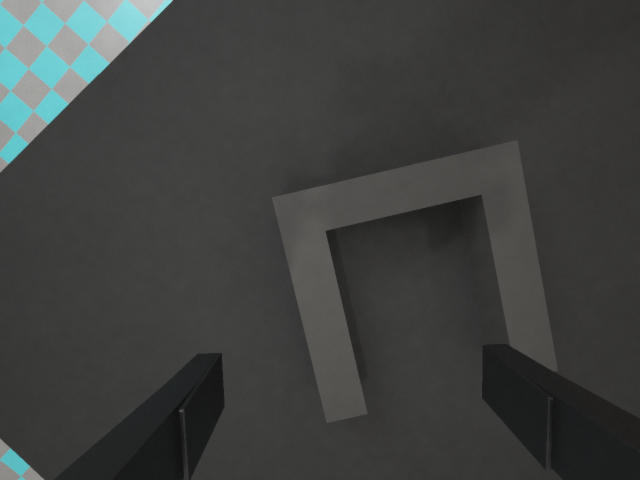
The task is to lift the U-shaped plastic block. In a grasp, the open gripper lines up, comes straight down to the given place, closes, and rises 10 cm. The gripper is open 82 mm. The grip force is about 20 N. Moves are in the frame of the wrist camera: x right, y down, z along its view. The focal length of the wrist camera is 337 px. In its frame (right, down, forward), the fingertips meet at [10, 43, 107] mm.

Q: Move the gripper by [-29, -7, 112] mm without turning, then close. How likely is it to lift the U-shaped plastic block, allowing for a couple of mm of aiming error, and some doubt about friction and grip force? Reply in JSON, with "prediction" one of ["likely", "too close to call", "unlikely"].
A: {"prediction": "likely"}

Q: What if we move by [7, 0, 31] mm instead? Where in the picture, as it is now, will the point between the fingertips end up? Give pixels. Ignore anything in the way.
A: [361, 345]

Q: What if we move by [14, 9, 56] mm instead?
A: [370, 348]

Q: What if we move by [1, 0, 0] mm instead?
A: [356, 375]

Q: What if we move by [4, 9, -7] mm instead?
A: [370, 416]

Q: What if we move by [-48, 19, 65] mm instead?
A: [246, 361]

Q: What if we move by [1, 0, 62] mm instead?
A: [343, 325]

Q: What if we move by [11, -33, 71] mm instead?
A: [361, 258]
